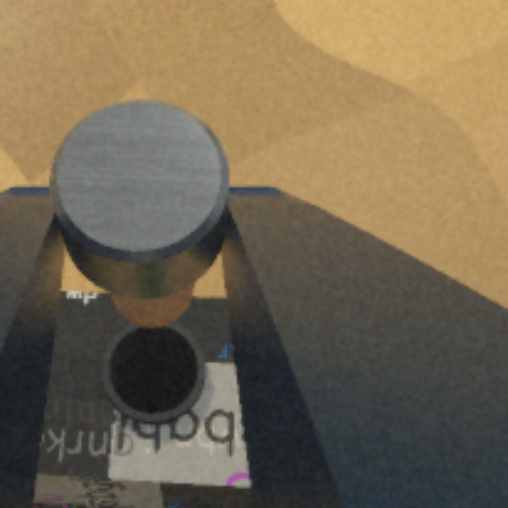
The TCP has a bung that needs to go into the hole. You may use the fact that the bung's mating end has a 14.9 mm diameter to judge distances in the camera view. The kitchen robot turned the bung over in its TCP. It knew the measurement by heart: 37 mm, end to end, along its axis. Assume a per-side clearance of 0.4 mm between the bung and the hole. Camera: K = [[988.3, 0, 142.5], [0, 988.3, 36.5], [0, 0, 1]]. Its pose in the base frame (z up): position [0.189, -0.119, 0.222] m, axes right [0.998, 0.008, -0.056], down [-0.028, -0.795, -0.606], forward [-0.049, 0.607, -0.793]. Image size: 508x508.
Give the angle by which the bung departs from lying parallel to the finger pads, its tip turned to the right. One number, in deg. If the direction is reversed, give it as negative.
+3
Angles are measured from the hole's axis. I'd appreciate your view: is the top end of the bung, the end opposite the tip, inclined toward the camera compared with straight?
Yes
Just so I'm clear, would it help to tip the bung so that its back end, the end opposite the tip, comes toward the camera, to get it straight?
No
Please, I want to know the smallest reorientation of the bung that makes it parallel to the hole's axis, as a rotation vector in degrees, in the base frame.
[-3, 0, 0]
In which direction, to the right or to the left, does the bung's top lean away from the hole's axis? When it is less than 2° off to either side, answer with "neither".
neither
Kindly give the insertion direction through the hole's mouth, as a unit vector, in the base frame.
[0.00, 0.00, -1.00]
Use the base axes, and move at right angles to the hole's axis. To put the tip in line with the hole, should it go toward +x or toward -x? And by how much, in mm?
-x, 1.6 mm
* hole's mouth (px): [153, 368]
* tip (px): [152, 286]
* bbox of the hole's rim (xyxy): [109, 325, 197, 413]
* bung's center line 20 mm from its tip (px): [145, 232]
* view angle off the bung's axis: 20°
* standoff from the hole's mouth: 37.5 mm
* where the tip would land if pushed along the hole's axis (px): [162, 373]
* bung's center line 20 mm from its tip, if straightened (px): [144, 224]
